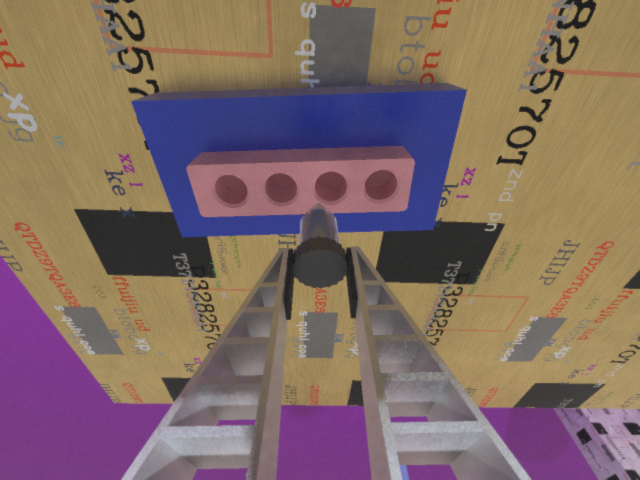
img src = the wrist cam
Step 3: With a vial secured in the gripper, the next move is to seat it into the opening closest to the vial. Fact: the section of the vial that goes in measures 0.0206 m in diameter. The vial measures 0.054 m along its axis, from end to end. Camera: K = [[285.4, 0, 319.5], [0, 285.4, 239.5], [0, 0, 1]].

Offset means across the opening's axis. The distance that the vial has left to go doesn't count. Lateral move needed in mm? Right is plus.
9 mm
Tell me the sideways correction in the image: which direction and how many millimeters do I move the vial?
Right, 9 mm
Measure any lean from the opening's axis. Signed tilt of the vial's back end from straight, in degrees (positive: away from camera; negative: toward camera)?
+4°
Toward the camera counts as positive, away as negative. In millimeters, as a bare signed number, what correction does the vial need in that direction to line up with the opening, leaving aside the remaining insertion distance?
-3
